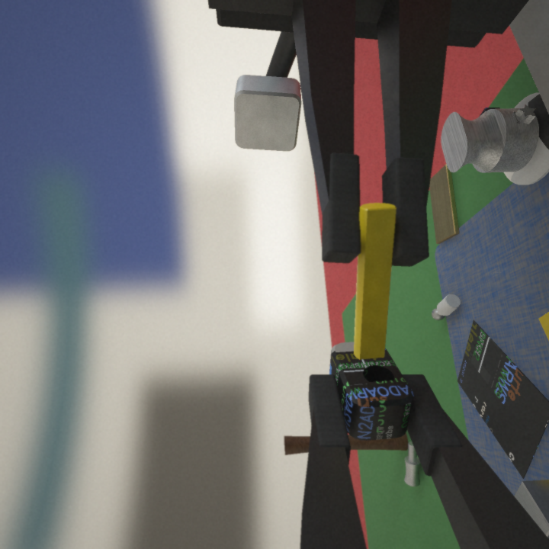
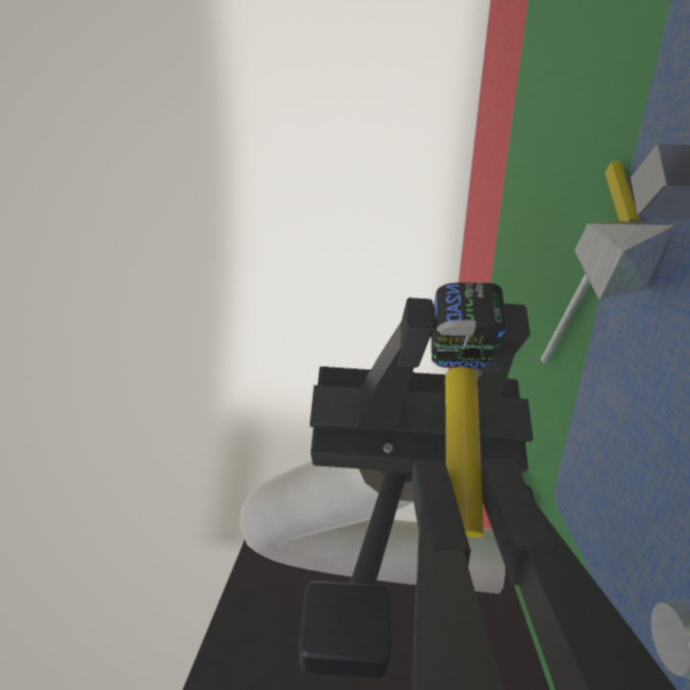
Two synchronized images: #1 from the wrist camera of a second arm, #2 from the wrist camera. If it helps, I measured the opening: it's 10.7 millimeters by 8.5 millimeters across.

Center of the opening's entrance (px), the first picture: [378, 375]
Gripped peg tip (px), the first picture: [369, 354]
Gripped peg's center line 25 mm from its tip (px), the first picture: [373, 288]
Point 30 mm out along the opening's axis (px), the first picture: [389, 300]
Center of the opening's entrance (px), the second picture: [470, 354]
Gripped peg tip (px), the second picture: [461, 373]
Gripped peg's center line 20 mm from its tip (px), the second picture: [462, 429]
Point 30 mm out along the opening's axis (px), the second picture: [475, 437]
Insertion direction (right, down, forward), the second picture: [0.06, -0.88, 0.47]
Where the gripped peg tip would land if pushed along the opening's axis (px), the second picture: [459, 352]
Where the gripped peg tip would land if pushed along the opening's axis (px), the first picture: [366, 372]
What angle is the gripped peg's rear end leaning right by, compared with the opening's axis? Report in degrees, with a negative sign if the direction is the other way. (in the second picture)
-2
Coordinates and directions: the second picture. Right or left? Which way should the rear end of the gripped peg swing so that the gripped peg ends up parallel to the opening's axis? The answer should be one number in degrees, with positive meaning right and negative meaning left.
2
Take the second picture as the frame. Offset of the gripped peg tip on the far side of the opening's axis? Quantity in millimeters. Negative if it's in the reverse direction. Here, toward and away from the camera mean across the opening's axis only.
-2
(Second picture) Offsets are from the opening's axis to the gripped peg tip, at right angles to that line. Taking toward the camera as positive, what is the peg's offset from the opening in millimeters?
2 mm
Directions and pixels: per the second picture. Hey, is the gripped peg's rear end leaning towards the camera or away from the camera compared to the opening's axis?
Towards
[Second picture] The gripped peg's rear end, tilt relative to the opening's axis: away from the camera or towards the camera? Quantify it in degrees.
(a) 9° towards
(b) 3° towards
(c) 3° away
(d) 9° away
b
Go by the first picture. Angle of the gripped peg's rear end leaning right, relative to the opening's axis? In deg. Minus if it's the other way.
-3
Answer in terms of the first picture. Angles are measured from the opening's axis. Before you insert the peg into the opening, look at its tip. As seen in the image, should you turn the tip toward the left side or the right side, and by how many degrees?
The left side, 3 degrees
